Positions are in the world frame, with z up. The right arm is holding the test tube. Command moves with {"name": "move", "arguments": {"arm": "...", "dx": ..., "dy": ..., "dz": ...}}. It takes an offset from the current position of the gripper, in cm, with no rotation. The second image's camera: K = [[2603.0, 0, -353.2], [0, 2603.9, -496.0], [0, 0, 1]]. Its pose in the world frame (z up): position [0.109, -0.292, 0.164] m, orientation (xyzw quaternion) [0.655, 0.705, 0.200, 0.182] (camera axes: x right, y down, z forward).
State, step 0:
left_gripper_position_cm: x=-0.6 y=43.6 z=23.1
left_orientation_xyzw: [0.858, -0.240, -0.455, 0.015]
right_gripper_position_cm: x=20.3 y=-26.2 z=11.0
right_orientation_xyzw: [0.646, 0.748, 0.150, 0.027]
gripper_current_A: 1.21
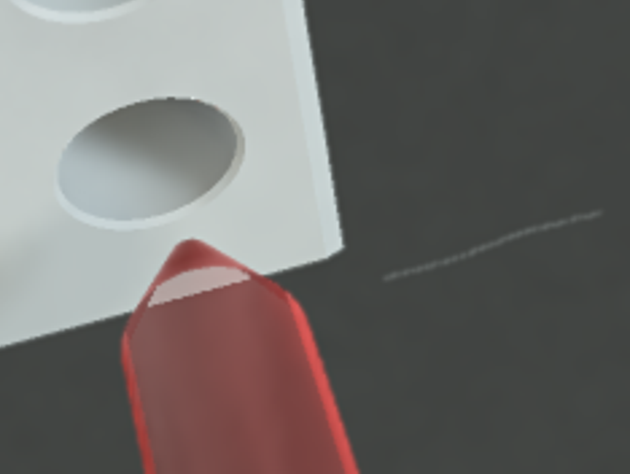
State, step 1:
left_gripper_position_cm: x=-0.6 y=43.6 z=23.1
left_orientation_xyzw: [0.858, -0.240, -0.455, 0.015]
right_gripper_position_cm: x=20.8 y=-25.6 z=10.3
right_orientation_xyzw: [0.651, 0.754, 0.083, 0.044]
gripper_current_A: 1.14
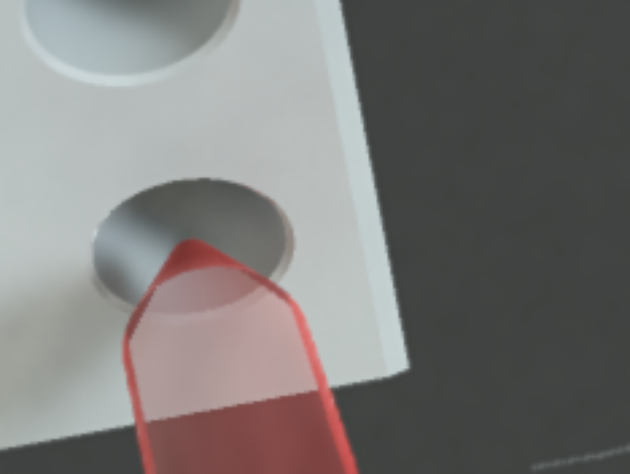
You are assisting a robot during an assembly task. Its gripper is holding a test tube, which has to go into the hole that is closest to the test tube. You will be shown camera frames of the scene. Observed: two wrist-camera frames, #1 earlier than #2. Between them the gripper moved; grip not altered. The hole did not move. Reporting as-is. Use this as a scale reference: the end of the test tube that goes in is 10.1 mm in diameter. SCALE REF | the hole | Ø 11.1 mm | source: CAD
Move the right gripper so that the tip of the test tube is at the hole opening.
{"name": "move", "arguments": {"arm": "right", "dx": 0.0, "dy": 0.0, "dz": -0.1}}
